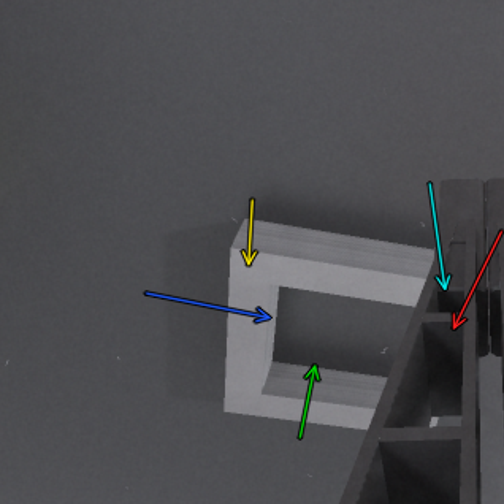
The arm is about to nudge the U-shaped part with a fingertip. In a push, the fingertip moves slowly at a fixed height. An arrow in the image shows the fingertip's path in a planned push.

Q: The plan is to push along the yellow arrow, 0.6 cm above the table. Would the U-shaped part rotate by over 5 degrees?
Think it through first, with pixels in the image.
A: The push goes from [252, 199] to [248, 264].
In the image, it goes mostly down.
The center of mass is at [322, 333]. Projected to the push's height, it's at [324, 325].
The push's line passes left of the center of mass.
Pushing down, left of the center of mass, turns it counterclockwise.
Answer: Yes
